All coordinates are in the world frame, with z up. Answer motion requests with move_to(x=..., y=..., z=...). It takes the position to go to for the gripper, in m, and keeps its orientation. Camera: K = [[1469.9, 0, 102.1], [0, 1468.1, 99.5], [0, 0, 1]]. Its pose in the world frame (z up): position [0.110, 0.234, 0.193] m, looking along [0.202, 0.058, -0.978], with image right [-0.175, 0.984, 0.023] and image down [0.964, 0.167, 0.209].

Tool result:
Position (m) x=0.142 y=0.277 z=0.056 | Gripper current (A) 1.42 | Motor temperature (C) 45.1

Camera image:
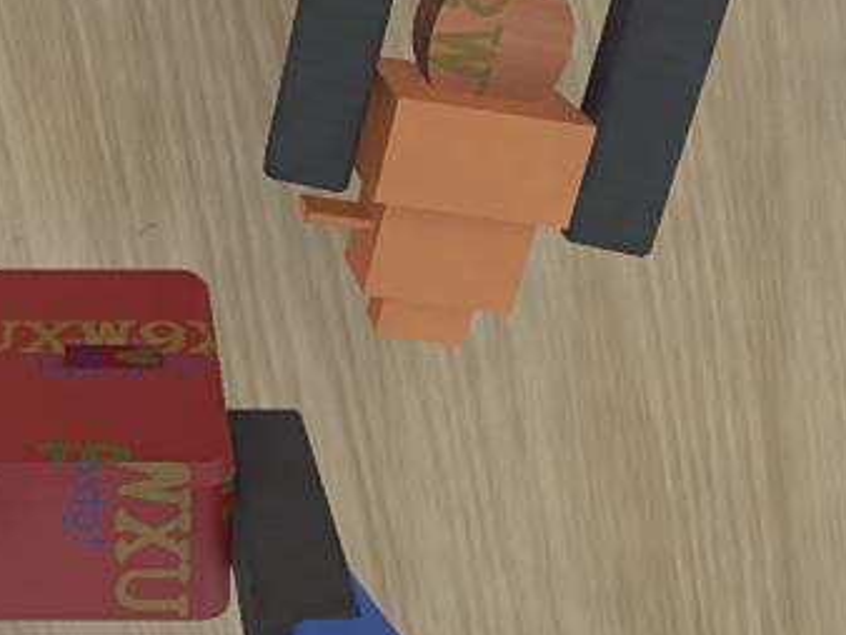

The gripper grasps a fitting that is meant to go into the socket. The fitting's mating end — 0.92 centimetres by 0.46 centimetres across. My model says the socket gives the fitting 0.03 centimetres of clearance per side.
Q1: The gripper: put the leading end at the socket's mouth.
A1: move_to(x=0.149, y=0.247, z=0.058)
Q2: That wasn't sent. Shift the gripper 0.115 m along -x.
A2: move_to(x=0.027, y=0.277, z=0.056)
